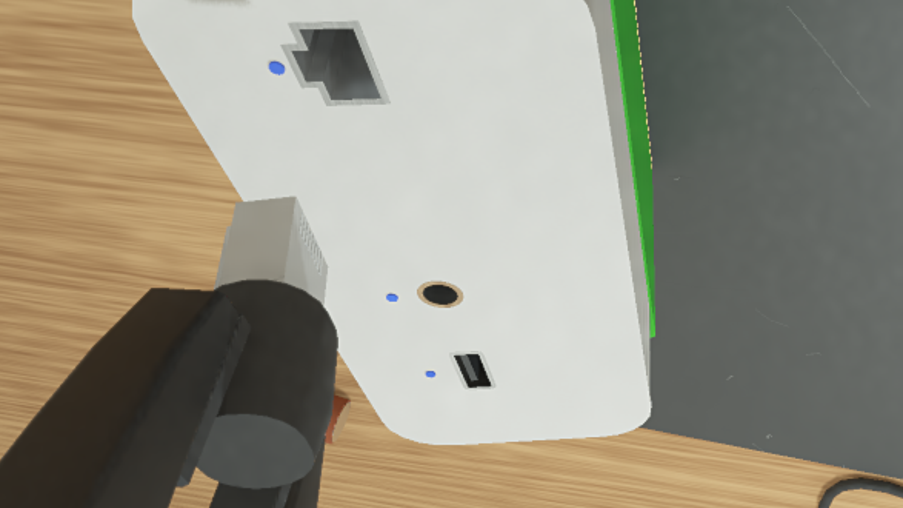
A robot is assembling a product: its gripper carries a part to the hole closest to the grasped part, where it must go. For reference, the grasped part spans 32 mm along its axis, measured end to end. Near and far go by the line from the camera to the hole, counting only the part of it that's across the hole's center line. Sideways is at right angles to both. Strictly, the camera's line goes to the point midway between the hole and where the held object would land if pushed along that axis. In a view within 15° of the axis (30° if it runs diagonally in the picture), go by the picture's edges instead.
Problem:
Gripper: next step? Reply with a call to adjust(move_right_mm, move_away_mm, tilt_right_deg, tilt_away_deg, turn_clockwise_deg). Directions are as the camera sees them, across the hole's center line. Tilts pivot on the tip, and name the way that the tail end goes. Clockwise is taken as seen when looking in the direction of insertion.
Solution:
adjust(1.7, -4.1, -4, 9, -1)

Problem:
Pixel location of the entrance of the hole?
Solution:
(341, 65)

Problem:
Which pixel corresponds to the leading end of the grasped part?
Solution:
(284, 234)

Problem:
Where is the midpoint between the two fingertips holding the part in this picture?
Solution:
(250, 365)

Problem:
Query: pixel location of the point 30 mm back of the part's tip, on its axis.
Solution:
(254, 433)

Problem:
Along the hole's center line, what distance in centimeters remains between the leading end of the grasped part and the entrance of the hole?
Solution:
2.72 cm

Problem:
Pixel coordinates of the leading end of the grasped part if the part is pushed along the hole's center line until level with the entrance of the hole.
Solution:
(323, 82)
